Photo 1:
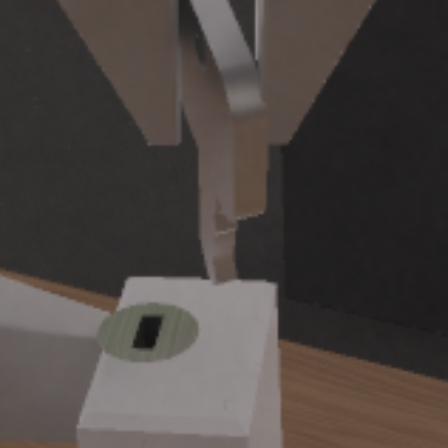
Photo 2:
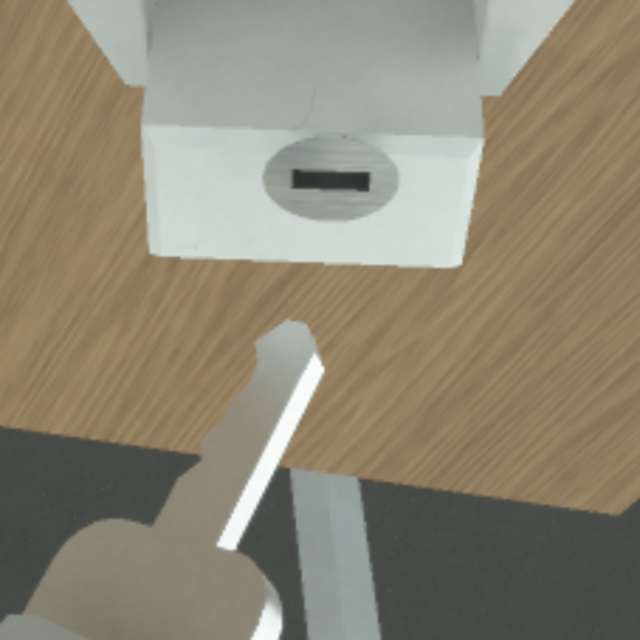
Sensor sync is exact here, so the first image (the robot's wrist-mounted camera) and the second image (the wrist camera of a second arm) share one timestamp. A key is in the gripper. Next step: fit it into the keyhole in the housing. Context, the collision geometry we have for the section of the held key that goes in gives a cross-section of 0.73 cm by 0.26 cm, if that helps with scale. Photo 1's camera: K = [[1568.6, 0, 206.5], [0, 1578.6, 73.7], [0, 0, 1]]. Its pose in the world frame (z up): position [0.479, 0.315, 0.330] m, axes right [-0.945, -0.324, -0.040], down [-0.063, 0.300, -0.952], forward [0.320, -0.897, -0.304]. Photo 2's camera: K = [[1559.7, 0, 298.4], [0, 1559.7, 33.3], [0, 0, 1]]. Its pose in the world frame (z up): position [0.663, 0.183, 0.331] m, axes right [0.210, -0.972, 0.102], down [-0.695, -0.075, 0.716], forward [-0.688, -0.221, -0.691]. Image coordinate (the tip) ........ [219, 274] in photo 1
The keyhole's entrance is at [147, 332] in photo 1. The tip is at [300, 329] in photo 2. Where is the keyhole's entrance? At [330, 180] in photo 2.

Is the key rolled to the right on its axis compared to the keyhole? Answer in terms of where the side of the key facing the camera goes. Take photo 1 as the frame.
Yes

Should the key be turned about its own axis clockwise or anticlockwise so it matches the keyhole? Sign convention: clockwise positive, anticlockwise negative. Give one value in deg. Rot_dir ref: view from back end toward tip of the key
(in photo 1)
24

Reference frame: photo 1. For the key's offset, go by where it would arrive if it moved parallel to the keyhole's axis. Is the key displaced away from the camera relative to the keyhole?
No

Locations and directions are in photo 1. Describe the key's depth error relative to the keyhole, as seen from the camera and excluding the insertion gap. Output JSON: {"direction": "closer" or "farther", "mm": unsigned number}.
{"direction": "closer", "mm": 4.3}

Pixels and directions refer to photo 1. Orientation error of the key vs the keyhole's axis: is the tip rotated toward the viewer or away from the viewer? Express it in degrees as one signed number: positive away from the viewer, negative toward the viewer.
24

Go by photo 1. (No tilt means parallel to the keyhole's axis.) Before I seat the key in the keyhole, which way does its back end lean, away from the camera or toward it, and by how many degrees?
Toward the camera, by 24 degrees.

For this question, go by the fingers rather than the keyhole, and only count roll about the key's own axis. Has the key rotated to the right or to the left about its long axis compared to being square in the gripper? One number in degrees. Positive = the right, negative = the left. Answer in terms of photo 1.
17
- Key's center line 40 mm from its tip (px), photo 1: [217, 59]
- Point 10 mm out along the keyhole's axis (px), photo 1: [142, 265]
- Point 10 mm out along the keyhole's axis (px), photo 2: [329, 265]
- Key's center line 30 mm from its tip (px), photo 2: [154, 612]
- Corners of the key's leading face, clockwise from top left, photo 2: [286, 320], [305, 323], [314, 339], [296, 336]
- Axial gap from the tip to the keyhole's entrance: 10.6 mm
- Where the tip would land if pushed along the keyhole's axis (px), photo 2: [303, 241]
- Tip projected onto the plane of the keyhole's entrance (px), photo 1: [223, 345]
